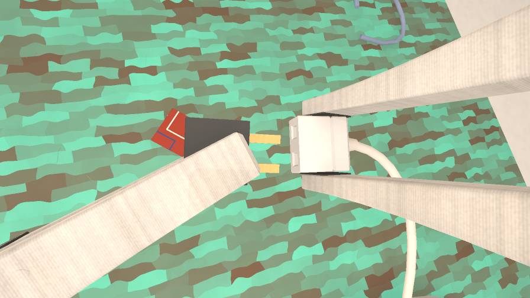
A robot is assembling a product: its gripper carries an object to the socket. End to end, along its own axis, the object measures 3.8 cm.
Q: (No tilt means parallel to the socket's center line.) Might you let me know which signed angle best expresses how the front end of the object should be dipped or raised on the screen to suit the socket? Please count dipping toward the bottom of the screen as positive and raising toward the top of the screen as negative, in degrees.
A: -3°
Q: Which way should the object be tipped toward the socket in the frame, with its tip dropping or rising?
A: rising
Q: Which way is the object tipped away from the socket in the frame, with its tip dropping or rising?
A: dropping
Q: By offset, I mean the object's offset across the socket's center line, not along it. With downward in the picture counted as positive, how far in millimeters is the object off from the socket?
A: +4 mm
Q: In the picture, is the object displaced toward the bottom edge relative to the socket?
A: Yes
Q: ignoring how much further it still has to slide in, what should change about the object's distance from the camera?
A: make it farther
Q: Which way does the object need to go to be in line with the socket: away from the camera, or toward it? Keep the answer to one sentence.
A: It needs to go away from the camera.
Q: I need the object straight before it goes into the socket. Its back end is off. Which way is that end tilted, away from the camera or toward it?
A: Away from the camera.
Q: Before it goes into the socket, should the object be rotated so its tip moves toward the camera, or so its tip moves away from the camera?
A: It should be rotated so its tip moves away from the camera.
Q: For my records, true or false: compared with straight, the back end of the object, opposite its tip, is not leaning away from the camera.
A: False
